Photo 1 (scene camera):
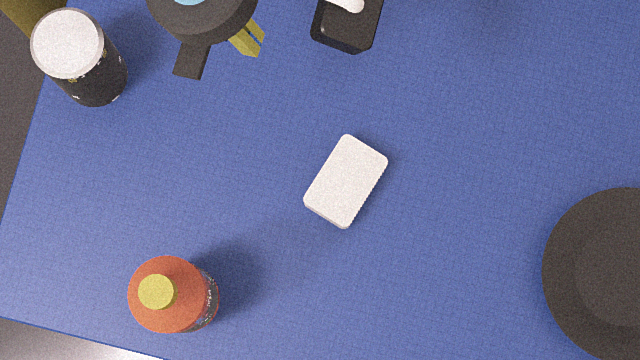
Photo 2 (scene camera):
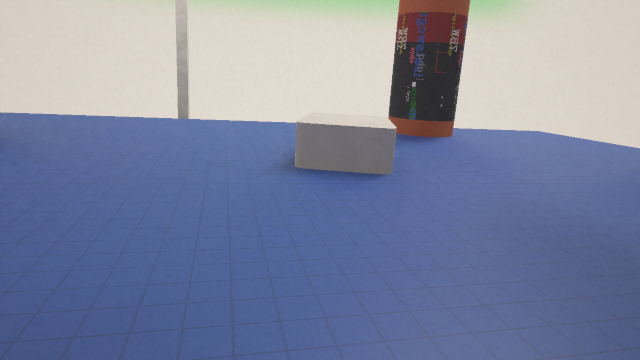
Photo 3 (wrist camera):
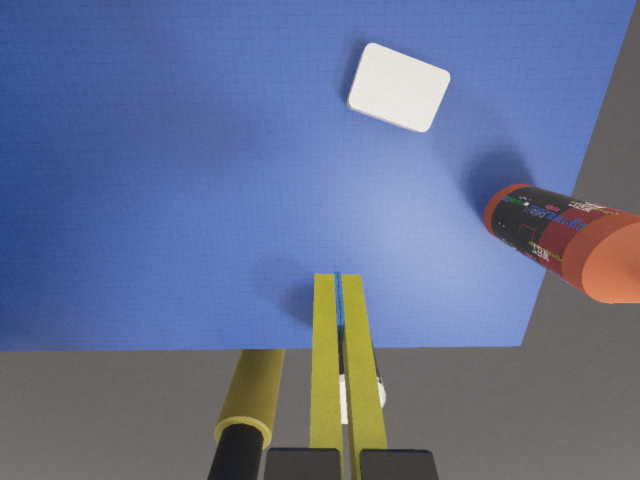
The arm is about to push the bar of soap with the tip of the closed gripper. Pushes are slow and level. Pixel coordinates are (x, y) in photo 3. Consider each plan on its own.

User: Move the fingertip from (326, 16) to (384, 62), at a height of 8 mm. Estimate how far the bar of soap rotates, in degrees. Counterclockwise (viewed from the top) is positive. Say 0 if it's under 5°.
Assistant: -11

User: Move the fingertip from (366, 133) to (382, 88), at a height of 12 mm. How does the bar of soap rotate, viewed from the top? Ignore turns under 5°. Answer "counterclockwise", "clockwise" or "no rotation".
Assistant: clockwise

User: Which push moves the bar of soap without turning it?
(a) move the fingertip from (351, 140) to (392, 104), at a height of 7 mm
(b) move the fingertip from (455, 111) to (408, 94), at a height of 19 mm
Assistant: (b)
